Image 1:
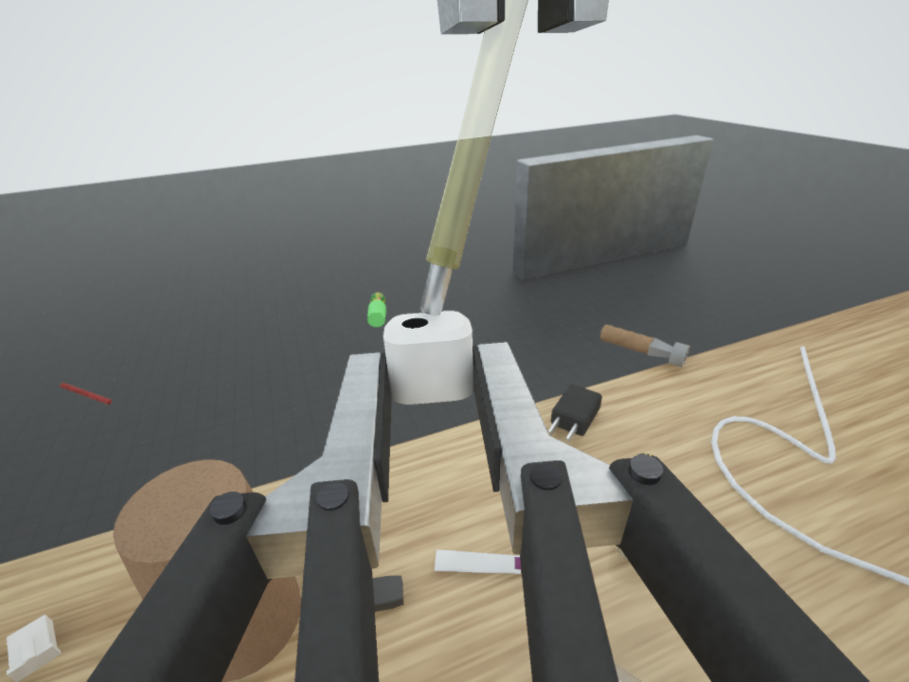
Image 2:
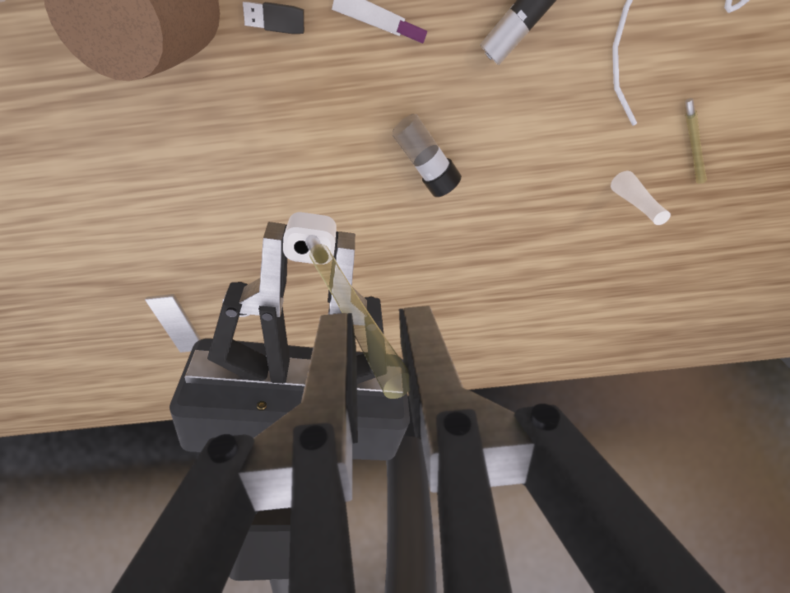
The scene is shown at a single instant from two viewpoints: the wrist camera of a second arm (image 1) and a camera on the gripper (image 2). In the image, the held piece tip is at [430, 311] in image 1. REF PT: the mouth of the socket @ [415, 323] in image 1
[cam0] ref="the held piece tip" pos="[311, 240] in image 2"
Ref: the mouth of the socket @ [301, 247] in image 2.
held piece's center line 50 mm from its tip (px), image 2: [356, 315]
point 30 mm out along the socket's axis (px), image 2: [291, 291]
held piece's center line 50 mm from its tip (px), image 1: [494, 61]
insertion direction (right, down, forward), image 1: [0.06, 0.90, 0.43]
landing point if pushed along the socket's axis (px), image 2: [311, 239]
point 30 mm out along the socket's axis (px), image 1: [401, 176]
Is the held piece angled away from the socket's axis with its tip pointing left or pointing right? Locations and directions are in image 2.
left
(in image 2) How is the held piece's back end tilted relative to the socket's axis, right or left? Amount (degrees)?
right, 17.5°
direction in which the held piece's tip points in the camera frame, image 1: [-0.25, 0.91, 0.34]
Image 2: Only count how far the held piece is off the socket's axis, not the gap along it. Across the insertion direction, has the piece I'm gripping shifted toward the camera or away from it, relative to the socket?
It has shifted toward the camera.
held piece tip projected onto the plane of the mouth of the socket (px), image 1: [430, 315]
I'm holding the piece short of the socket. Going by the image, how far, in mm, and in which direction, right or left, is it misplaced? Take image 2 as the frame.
3.1 mm, right
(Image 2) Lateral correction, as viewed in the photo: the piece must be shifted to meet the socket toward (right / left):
Left
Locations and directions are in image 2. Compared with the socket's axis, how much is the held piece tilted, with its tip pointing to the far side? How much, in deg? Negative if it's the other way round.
5.7
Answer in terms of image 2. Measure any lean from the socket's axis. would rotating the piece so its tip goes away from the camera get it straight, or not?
no
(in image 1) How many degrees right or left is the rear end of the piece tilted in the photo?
18.0° right.
